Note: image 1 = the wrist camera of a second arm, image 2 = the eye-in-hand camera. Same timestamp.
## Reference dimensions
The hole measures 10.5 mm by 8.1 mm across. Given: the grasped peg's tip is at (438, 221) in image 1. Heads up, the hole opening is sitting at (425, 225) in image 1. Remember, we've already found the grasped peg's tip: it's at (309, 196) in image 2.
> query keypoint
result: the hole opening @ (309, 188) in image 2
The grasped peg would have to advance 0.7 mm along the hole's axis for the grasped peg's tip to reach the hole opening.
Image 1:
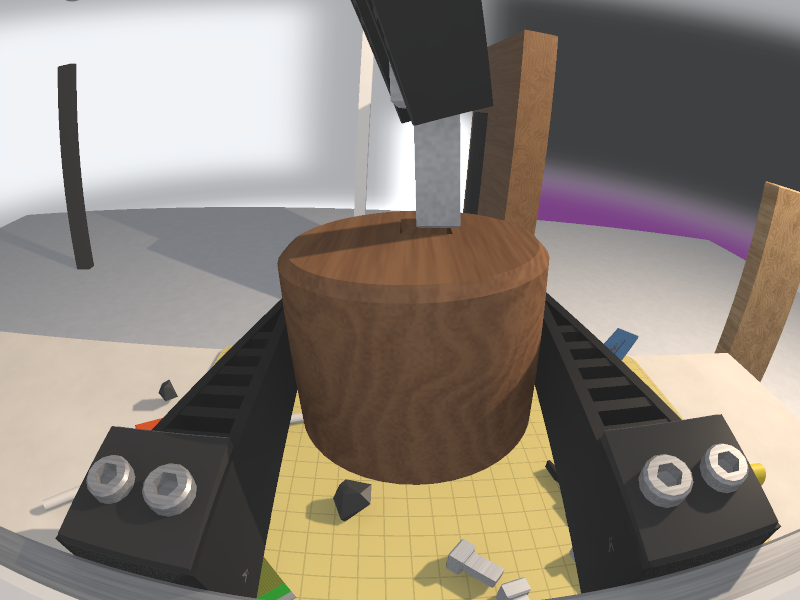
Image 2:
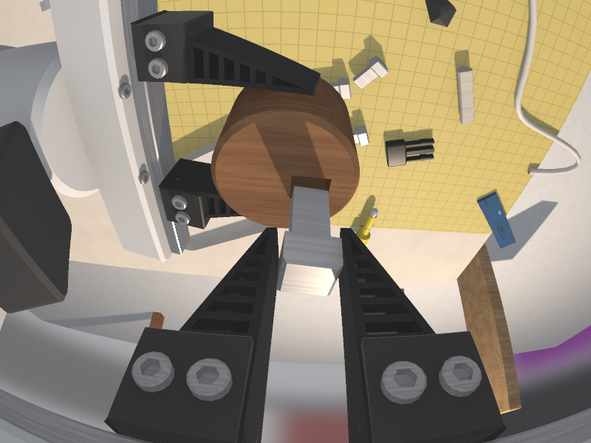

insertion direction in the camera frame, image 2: [0.03, -0.72, 0.69]
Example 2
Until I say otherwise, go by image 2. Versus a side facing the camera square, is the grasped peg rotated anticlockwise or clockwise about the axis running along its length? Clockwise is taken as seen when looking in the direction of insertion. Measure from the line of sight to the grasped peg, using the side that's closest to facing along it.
clockwise
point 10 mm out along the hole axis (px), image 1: (423, 165)
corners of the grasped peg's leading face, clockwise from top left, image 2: (294, 184), (328, 190), (322, 207), (290, 203)
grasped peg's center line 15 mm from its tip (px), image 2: (308, 238)
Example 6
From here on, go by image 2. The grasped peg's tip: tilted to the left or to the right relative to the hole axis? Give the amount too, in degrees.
0°
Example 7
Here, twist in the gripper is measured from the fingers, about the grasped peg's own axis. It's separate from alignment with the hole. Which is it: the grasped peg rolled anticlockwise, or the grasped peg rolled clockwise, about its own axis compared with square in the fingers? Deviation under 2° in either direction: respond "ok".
clockwise
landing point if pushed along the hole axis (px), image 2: (309, 195)
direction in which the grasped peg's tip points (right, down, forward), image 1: [0.03, 0.91, 0.41]
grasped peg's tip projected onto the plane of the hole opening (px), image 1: (438, 225)
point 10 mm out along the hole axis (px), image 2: (309, 214)
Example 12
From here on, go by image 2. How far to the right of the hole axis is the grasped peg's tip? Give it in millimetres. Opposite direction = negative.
-0.2
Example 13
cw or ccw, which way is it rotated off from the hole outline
cw
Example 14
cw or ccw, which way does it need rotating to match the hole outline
ccw
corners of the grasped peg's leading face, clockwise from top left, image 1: (419, 215), (458, 214), (460, 228), (416, 228)
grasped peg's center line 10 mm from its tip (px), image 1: (437, 160)
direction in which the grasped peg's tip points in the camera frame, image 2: [0.03, -0.72, 0.69]
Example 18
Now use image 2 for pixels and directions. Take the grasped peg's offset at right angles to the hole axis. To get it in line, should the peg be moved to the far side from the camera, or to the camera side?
To the camera side, 2.2 mm.
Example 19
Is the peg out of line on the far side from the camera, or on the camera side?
On the far side from the camera, 2.2 mm.
